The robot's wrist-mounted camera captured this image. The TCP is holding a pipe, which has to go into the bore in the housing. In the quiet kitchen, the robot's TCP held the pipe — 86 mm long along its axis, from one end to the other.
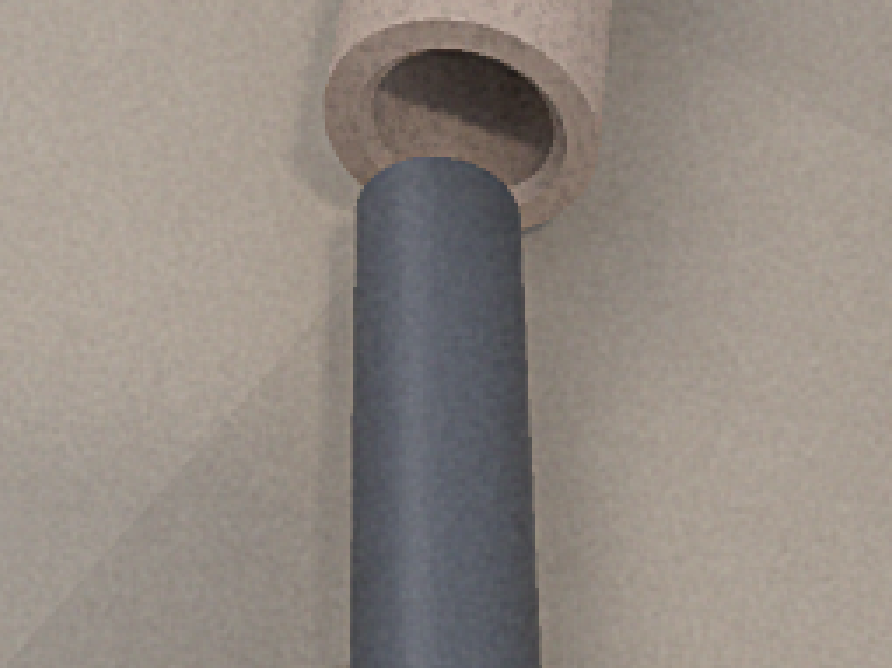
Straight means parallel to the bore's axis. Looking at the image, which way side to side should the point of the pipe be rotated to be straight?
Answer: Right

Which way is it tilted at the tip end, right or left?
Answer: left

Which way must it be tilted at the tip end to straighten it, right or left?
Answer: right

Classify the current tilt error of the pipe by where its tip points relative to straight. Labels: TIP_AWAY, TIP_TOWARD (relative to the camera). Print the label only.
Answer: TIP_AWAY

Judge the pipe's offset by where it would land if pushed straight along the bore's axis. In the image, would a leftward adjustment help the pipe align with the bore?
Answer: No

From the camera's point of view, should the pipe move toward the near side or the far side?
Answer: Toward the near side.

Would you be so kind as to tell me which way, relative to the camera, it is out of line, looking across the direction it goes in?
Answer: Away from the camera
